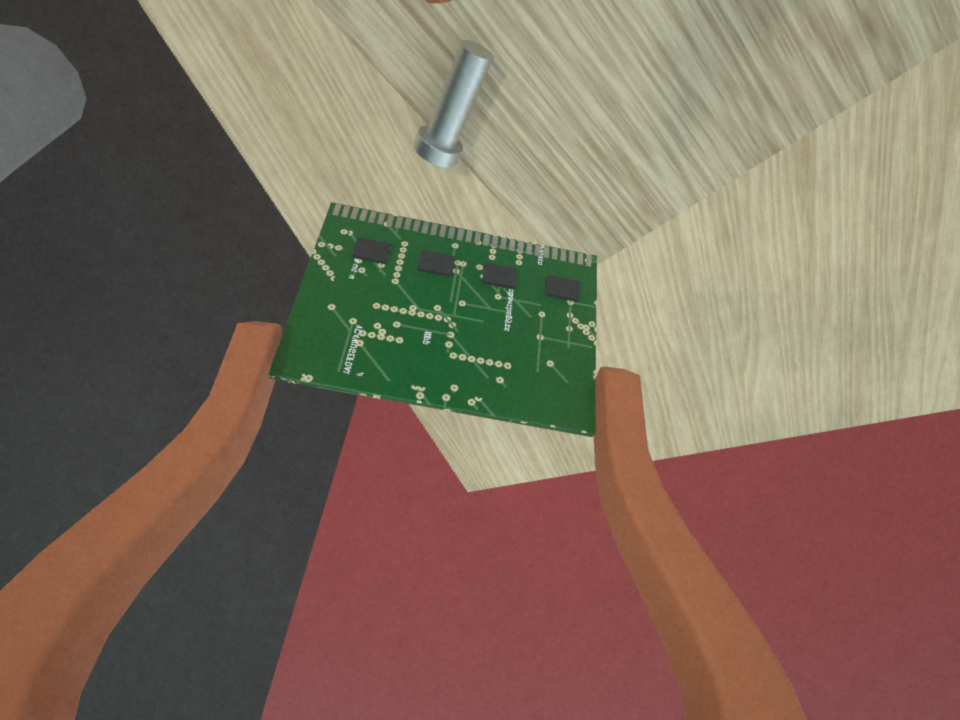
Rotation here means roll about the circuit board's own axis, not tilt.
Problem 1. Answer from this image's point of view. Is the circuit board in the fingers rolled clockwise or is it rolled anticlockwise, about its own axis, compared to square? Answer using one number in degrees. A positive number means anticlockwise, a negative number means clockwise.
-2

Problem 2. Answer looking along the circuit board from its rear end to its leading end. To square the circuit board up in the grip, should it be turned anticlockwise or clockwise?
anticlockwise
